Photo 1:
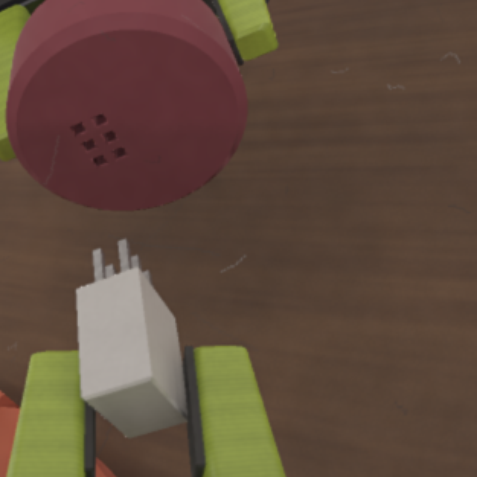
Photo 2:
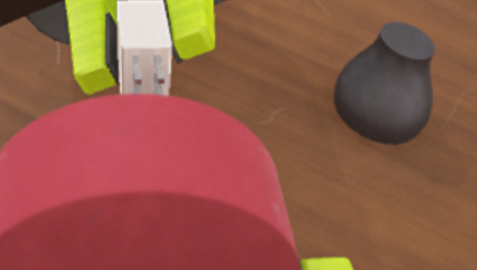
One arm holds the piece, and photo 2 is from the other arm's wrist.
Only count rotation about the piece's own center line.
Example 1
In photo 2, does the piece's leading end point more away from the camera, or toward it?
toward
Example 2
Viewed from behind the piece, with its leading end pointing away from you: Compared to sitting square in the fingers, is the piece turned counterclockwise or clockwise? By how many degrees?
counterclockwise, 25 degrees
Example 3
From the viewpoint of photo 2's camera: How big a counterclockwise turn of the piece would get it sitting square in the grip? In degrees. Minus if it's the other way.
25
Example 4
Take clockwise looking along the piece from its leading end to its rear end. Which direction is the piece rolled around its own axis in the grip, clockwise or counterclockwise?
clockwise
